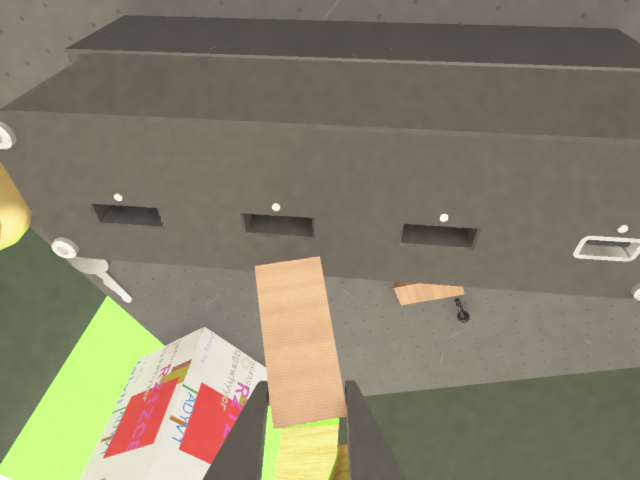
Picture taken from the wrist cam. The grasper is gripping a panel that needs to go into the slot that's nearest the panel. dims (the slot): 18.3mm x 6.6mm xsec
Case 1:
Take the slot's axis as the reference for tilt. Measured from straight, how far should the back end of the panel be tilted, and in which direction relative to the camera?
23°, toward the camera
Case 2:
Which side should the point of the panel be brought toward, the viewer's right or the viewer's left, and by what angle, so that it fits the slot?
The viewer's right, 20°
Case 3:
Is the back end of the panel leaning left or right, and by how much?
Right, 20°
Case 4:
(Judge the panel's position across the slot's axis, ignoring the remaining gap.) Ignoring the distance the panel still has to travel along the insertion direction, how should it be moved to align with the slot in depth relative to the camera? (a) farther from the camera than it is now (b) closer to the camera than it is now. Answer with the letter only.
b
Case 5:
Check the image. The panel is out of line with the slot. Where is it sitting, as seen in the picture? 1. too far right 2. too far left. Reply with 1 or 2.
1
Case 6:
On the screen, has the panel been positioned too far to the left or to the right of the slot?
It has been positioned too far to the right.
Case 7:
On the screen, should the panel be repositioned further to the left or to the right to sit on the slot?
It should be repositioned further to the left.
